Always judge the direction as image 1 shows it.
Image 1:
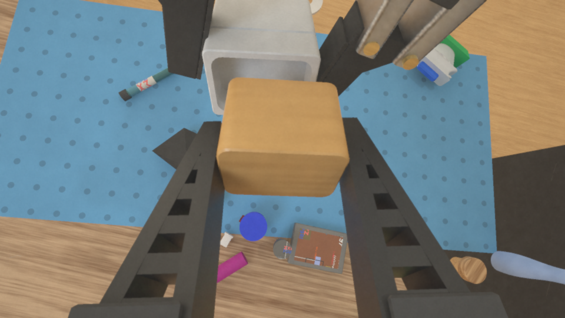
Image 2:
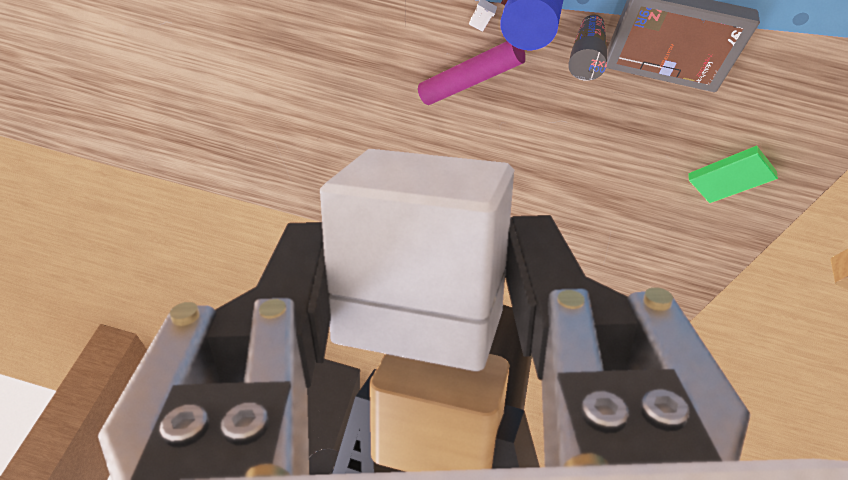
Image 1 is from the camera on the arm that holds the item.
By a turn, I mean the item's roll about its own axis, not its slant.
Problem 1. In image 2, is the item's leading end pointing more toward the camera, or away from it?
toward
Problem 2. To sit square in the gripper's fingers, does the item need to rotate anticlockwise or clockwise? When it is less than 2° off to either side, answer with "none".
anticlockwise
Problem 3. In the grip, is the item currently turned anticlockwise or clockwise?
clockwise
